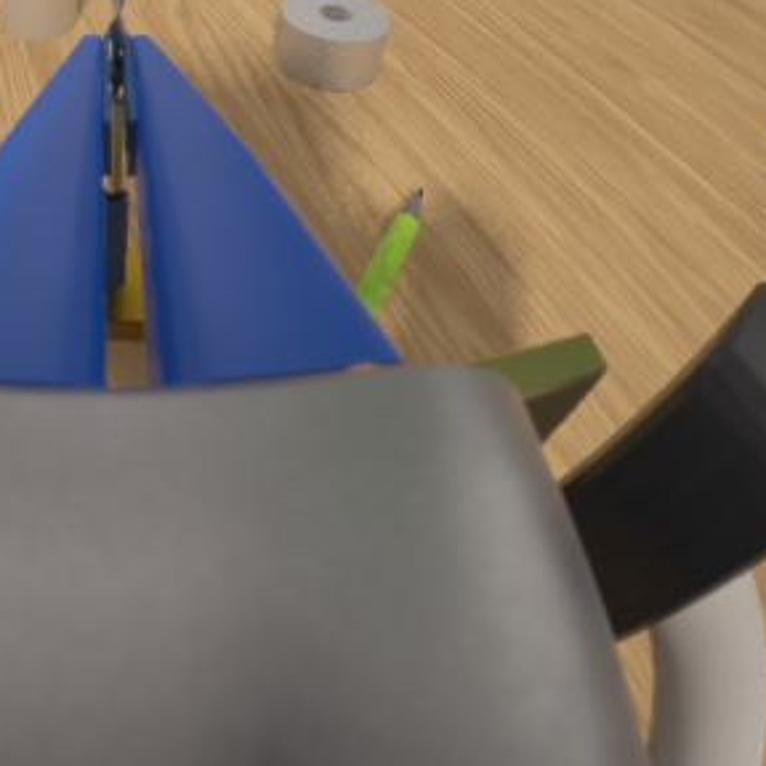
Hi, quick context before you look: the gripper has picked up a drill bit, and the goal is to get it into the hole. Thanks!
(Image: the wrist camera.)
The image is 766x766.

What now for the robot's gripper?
It's lined up and straight, so push it straight in.
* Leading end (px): [113, 188]
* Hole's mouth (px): [113, 195]
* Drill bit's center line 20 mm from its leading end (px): [115, 108]
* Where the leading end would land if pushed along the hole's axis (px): [113, 195]
